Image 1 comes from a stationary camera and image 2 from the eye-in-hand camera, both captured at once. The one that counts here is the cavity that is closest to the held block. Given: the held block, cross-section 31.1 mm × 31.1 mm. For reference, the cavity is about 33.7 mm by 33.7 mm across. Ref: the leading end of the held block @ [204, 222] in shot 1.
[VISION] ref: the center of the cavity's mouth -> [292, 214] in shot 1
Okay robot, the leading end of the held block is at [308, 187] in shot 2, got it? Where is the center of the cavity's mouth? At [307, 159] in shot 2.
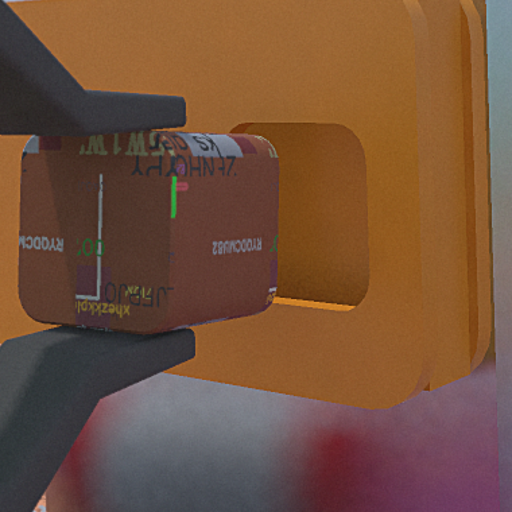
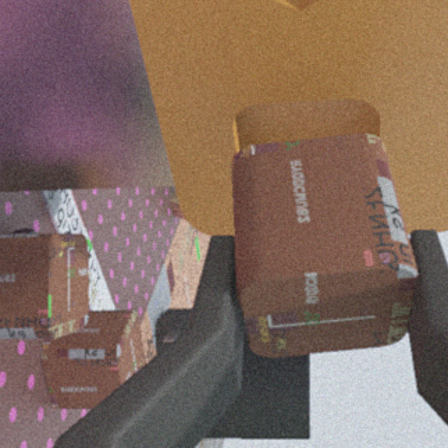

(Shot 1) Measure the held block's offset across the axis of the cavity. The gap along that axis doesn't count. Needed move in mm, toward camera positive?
6 mm
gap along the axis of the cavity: 17 mm
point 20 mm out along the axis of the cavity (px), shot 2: [308, 218]
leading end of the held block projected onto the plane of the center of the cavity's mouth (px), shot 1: [265, 210]
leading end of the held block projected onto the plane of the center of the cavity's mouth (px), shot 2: [308, 137]

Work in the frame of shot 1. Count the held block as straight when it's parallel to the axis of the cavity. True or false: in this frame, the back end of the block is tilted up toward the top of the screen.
True
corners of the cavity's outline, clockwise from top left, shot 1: [220, 122], [364, 123], [371, 314], [227, 297]
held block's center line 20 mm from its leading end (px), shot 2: [320, 266]
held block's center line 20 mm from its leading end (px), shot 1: [134, 226]

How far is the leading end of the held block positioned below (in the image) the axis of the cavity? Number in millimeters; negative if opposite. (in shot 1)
-2

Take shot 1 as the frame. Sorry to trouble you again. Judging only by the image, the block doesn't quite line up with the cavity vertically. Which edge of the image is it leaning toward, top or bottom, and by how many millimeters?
Top, 2 mm

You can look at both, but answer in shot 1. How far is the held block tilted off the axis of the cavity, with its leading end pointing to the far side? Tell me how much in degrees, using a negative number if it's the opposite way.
8.8

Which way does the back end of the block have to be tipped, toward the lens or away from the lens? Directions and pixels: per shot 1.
Away from the lens
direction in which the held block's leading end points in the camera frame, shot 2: [-0.05, -0.76, 0.64]
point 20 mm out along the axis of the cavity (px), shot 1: [220, 228]
